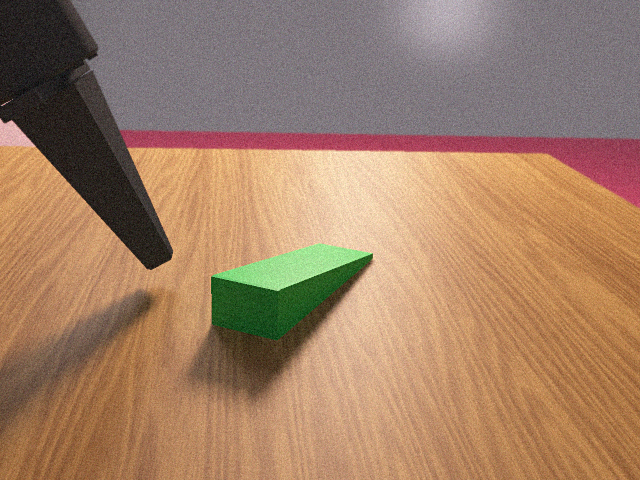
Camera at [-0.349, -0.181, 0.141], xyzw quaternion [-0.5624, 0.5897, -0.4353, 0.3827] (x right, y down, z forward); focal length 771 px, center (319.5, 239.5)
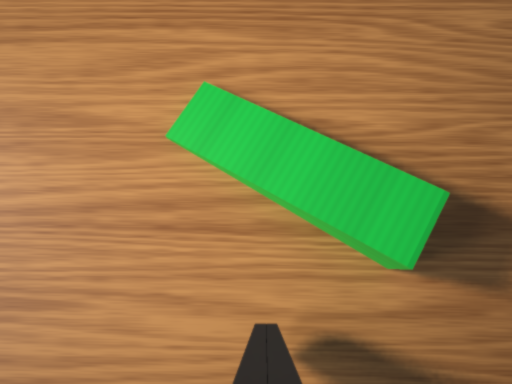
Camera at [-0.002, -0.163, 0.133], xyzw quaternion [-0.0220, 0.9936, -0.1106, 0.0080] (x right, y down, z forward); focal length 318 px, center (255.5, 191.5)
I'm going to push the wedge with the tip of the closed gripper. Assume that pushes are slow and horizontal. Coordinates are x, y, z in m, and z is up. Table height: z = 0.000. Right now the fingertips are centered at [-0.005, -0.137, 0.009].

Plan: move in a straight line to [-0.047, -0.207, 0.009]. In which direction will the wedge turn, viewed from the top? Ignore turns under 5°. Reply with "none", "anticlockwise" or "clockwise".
anticlockwise
